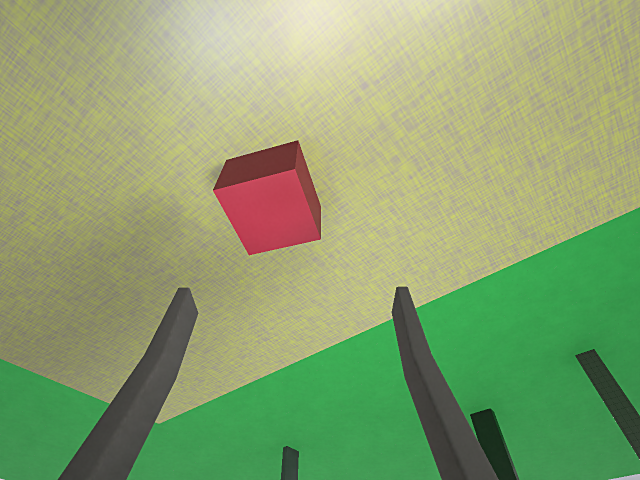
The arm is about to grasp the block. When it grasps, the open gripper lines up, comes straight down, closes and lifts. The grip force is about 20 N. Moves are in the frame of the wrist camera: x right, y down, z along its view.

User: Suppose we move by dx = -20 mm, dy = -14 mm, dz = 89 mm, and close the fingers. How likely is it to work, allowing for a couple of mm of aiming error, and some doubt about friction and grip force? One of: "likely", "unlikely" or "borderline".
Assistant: unlikely
